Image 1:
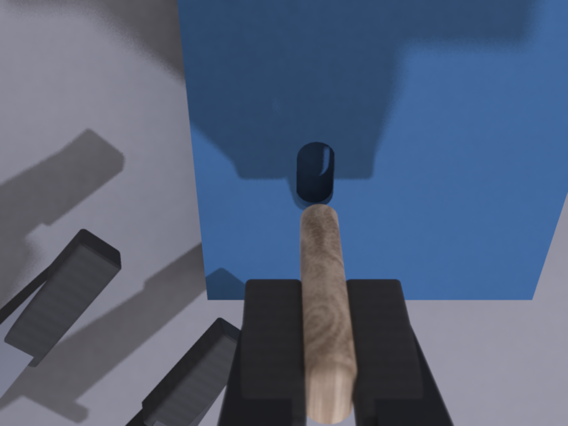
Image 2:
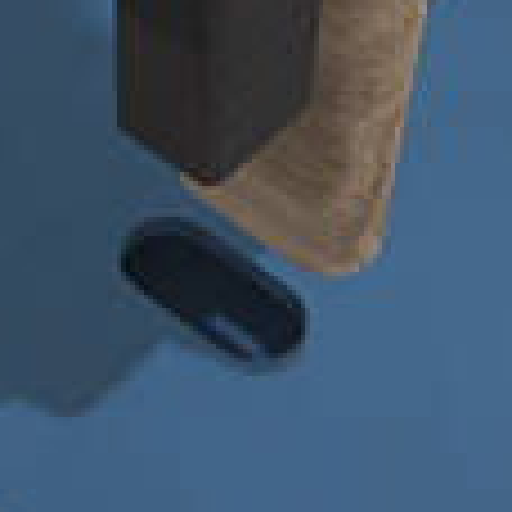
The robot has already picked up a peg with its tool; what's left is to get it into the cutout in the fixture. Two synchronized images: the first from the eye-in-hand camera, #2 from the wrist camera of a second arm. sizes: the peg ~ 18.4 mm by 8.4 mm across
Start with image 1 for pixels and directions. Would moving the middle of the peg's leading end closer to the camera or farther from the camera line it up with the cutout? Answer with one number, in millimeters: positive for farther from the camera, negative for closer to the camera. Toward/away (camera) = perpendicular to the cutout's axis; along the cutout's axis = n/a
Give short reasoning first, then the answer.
Image 1: tip at [318, 235], cutout at [315, 176]
Image 2: tip at [277, 206], cutout at [211, 286]
Let g be the gap along the axis, d the offset away from image 1's camera, and s the offset to the right in image 1
s ≈ -0.4 mm
In image 1 it looks 13.4 mm out along the axis: 0.53 g + 0.85 d = 13.4
In image 2 it looks 6.7 mm out along the axis: 0.61 g - 0.42 d + 0.67 s = 6.7
Solving: g = 15.6 mm, d = 6.0 mm
=> -6.0
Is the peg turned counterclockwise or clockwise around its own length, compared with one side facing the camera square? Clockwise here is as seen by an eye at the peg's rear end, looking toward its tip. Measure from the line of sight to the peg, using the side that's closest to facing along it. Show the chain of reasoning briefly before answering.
Across its tip, its midline runs from [303, 235] to [333, 235]
Square to the camera, that would run from [303, 236] to [333, 233]
So it's rolled about 5° clockwise
=> clockwise
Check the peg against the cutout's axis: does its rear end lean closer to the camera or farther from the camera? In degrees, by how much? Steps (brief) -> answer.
Tip at [318, 235]
30 mm back along its center line: [325, 332]
If it were straight, that would be at [325, 332]
The difference has a component of 0.0 px farther from the camera
At about 3.7 px/mm, that's 0.0 / 3.7 = 0.0 mm
Its rear end leans asin(0.0 / 30) = 0° that way
=> 0°
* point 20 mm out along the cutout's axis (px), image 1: [319, 225]
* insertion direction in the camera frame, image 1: [0.00, -0.58, 0.81]
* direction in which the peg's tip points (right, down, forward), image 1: [0.00, -0.58, 0.81]
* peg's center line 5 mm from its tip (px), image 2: [282, 164]
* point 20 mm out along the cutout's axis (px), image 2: [222, 133]
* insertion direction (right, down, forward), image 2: [0.04, 0.56, 0.83]
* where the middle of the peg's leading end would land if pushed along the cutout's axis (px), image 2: [264, 322]
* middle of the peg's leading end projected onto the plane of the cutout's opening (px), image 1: [315, 196]
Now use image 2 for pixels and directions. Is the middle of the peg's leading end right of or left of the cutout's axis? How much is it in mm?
right, 4.9 mm
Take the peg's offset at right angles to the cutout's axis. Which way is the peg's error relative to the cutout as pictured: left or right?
Right
